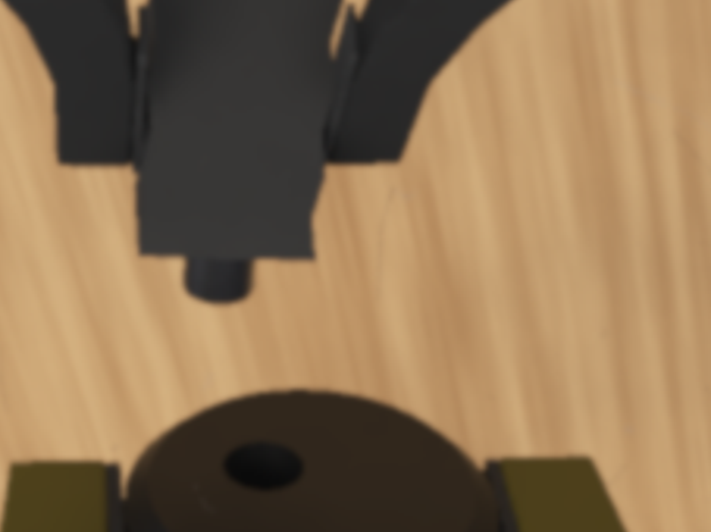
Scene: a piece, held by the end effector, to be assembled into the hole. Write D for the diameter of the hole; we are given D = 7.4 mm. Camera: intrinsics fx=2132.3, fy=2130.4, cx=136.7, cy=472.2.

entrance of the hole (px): [263, 465]
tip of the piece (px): [217, 287]
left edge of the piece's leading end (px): [181, 284]
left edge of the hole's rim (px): [223, 464]
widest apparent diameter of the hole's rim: 81 px
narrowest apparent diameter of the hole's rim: 49 px
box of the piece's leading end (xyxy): [181, 268, 254, 306]
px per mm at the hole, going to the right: 11.0
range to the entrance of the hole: 19.4 cm
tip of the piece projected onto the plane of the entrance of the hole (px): [212, 428]
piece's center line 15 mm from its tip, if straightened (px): [223, 136]
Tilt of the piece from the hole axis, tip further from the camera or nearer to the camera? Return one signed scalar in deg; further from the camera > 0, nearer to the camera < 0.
-2
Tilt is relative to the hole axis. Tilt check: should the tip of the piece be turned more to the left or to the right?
right
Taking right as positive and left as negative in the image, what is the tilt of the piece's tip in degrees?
-2°
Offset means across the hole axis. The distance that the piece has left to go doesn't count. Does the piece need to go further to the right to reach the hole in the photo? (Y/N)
Y
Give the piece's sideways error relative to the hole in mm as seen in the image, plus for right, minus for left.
-4.9 mm
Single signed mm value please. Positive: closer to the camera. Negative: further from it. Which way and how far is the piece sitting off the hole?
-5.4
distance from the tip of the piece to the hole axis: 7.2 mm
